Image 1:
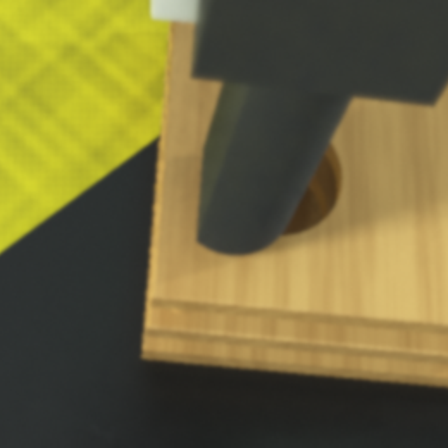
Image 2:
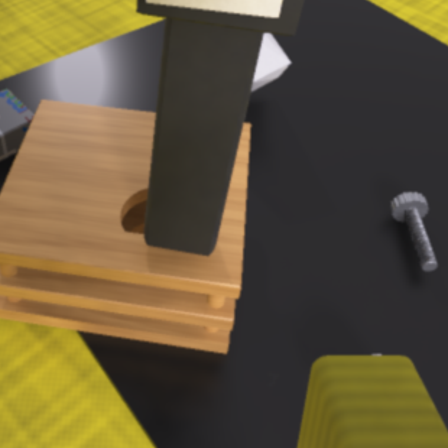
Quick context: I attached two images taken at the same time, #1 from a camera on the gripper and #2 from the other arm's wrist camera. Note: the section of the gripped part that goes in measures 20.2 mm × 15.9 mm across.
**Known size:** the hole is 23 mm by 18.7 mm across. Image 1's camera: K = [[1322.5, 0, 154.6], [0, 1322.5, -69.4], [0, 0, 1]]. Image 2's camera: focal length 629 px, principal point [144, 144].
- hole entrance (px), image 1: [276, 172]
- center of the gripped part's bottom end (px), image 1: [233, 197]
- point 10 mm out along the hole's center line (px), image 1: [284, 147]
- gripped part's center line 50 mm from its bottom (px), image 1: [281, 72]
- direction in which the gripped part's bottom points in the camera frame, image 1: [-0.08, 0.51, 0.85]
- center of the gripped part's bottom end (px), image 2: [180, 234]
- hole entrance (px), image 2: [160, 216]
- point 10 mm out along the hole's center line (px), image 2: [161, 193]
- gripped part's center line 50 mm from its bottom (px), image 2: [204, 88]
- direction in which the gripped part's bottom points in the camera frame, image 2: [-0.07, 0.74, 0.67]
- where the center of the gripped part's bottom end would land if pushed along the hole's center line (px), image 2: [179, 240]
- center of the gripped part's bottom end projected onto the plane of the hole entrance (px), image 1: [231, 203]

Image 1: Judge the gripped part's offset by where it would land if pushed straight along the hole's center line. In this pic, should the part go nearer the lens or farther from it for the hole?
Farther

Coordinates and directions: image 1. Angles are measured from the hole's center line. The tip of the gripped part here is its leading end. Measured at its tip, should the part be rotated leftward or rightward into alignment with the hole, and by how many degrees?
Rightward, 2°

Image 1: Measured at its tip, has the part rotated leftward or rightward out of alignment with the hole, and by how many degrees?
Leftward, 2°

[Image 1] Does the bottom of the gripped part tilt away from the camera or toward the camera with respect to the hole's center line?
away

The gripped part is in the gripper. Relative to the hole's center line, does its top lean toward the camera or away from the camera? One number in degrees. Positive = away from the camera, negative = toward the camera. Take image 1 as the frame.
-2
